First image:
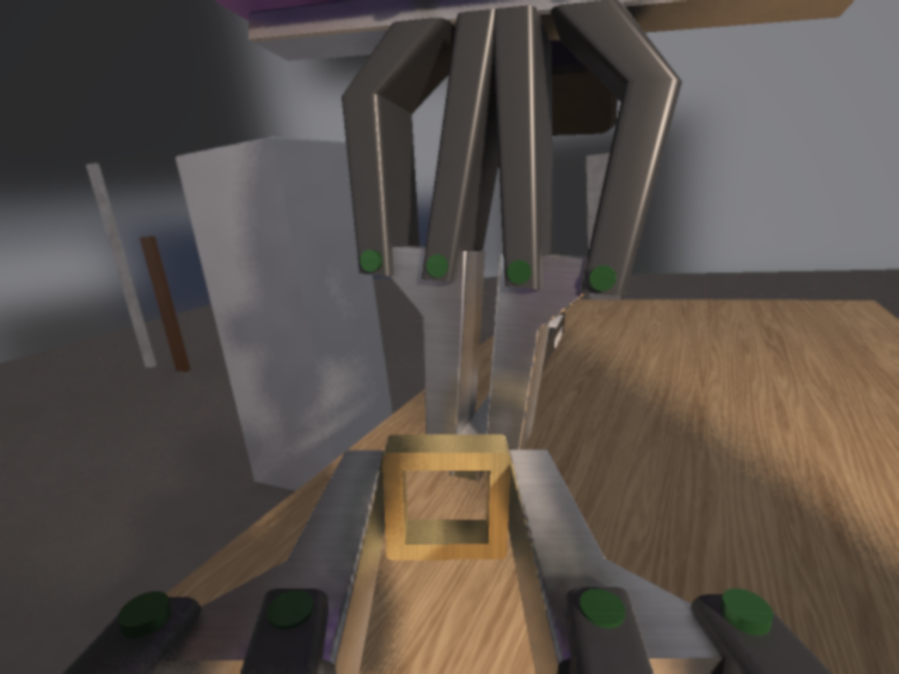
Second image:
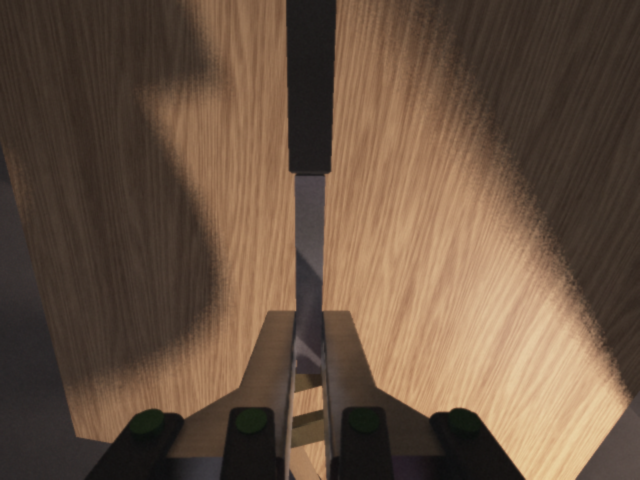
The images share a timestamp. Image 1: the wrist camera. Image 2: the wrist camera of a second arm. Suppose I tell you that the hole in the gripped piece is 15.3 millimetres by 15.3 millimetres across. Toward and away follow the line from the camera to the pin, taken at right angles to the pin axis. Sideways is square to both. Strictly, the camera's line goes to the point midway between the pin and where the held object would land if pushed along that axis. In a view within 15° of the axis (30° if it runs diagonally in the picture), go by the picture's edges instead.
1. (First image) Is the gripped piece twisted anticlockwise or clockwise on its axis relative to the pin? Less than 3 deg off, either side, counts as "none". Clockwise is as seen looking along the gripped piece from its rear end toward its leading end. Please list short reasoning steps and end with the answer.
Across its leading end, its midline runs from [389, 485] to [504, 485]
Matched to the pin, that would run from [389, 485] to [504, 485]
So it's rolled about 0°
So: none
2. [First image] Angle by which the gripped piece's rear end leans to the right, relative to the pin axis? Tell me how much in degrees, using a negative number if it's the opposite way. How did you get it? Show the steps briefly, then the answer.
Leading end at [446, 485]
10 mm back along its center line: [446, 518]
If it were straight, that would be at [426, 516]
The difference has a component of 18.1 px to the right
At about 5.89 px/mm, that's 18.1 / 5.89 = 3.1 mm
Its rear end leans asin(3.1 / 10) = 18° that way, so its leading end points to the left
So: 18
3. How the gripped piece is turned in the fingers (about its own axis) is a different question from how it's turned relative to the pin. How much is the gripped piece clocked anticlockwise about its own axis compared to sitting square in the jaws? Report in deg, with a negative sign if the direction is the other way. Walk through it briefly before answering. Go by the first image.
Across its leading end, its midline runs from [389, 485] to [504, 485]
Square in the fingers, that would run from [389, 485] to [504, 485]
So it's rolled about 0°
So: 0
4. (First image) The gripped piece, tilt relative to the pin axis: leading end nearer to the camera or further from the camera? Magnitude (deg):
10 deg further
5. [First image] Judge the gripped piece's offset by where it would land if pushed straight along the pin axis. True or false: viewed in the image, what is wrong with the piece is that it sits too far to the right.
False
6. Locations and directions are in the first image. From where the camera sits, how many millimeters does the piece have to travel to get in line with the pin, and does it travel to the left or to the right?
0.8 mm, to the right
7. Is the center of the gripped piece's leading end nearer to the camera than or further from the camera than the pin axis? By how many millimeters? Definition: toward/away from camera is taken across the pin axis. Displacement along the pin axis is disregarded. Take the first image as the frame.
0.2 mm nearer
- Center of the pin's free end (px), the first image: [463, 466]
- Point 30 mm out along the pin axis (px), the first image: [400, 566]
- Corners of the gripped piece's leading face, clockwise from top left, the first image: [387, 433], [506, 433], [502, 534], [391, 534]
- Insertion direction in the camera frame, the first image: [0.34, -0.27, 0.90]
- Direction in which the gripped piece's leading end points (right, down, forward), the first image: [-0.01, -0.28, 0.96]
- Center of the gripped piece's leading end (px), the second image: [306, 390]
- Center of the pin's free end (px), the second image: [308, 366]
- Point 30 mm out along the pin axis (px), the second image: [308, 442]
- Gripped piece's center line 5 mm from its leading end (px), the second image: [312, 403]
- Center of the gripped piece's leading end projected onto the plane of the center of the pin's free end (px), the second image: [306, 368]
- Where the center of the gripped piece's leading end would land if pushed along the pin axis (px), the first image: [460, 464]
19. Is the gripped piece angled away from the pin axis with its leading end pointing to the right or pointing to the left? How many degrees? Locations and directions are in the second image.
20 deg left
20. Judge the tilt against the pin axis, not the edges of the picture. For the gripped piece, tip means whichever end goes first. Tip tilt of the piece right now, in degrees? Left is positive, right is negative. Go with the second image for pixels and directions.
+20°
